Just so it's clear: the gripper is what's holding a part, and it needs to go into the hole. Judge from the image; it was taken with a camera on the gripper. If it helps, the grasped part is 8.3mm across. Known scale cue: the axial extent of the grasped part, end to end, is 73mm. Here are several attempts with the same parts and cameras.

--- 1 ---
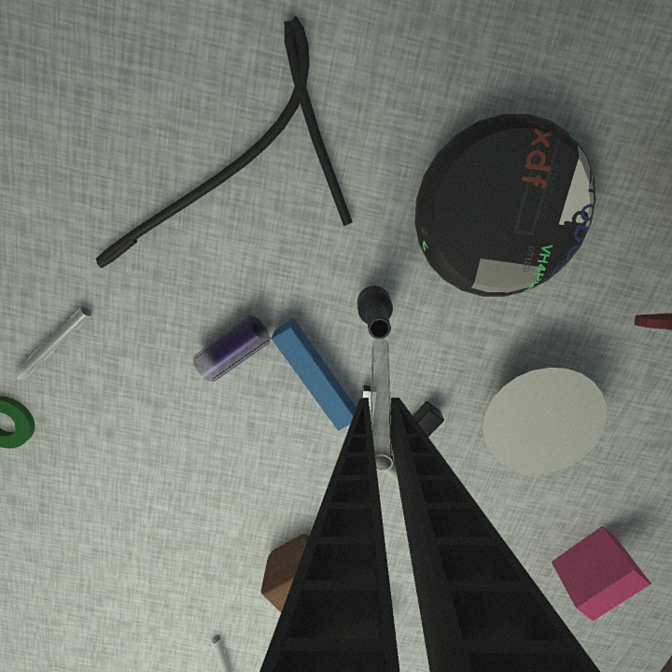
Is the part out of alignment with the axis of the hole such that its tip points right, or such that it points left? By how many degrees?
6.3 degrees right
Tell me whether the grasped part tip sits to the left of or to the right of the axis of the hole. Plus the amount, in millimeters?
1 mm left
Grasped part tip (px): (380, 345)
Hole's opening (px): (379, 328)
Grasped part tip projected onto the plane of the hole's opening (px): (377, 331)
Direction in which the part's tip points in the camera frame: [0.09, -0.54, 0.84]

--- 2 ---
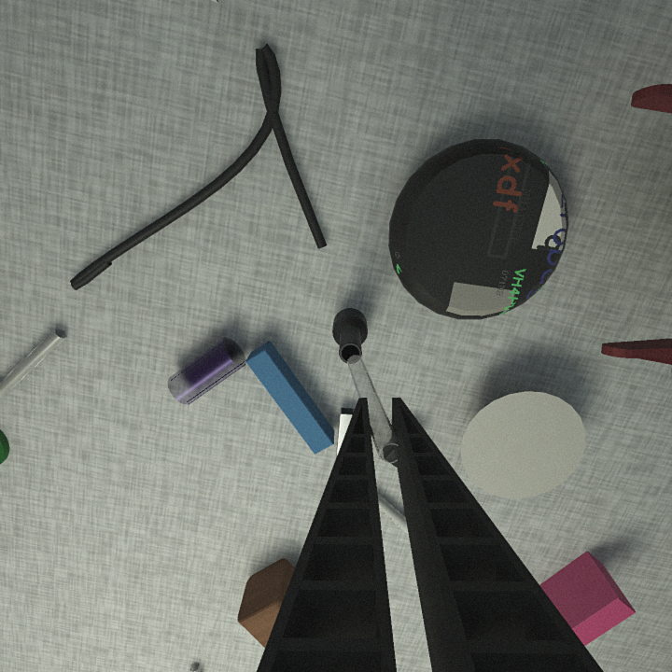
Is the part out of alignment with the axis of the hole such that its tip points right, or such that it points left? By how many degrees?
8.5 degrees left
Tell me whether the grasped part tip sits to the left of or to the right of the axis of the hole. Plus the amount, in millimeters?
2 mm right
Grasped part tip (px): (355, 362)
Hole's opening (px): (350, 353)
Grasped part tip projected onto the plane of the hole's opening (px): (354, 353)
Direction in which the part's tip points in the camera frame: [-0.12, -0.37, 0.92]

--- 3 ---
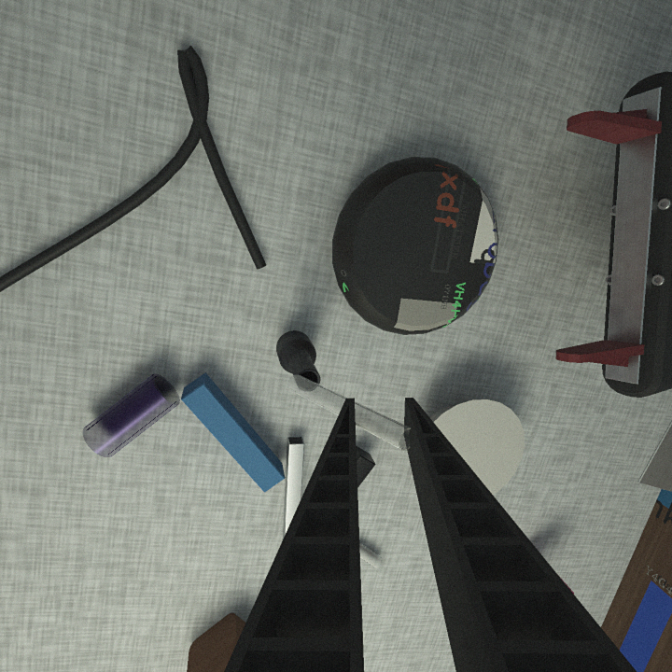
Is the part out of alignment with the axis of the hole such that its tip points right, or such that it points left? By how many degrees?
23.8 degrees left
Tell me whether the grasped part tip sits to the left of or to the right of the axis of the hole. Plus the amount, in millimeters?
6 mm left
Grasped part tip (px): (295, 382)
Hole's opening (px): (308, 380)
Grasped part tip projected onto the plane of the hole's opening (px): (294, 381)
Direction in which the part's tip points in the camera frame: [-0.60, -0.18, 0.77]

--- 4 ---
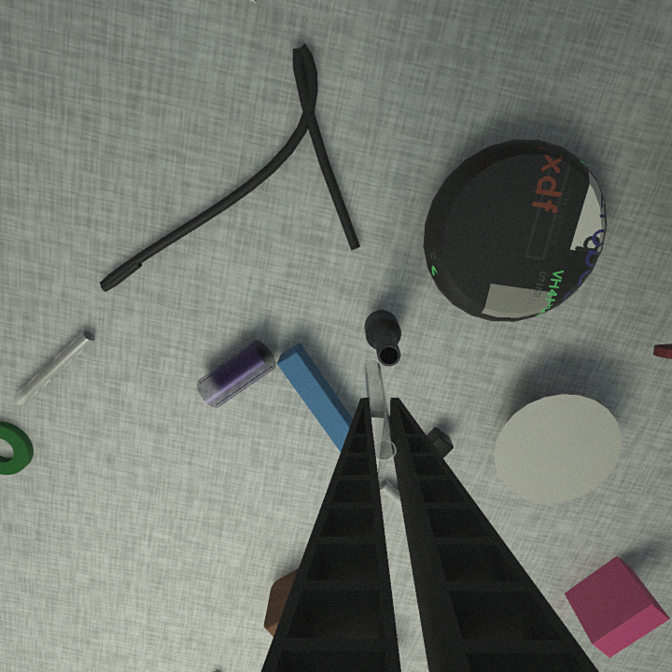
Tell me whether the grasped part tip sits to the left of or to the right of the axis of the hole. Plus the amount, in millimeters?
10 mm left
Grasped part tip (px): (372, 367)
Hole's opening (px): (389, 355)
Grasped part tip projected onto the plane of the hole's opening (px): (371, 361)
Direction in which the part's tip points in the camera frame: [0.03, -0.31, 0.95]
